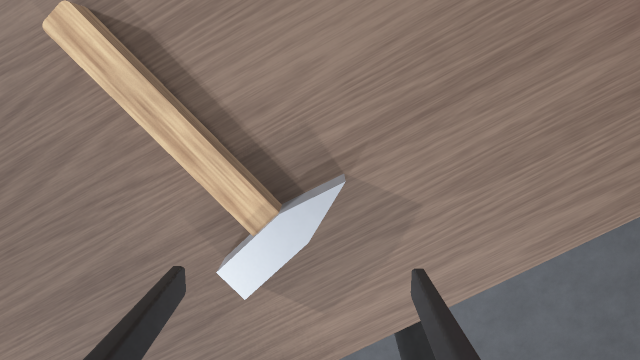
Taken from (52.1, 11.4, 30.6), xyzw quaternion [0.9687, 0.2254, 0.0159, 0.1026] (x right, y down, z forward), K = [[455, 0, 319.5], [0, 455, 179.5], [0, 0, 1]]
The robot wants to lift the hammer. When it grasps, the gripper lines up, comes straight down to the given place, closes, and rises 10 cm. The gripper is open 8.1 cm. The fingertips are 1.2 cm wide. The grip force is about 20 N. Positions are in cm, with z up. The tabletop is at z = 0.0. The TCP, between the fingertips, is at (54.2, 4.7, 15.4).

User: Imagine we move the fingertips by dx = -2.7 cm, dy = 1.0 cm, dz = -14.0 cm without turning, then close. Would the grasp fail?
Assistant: Yes

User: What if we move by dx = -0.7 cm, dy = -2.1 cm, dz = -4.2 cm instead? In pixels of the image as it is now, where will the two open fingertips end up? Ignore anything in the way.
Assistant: (181, 272) and (358, 274)

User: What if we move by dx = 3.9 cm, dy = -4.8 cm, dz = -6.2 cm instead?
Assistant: (255, 338) and (412, 339)
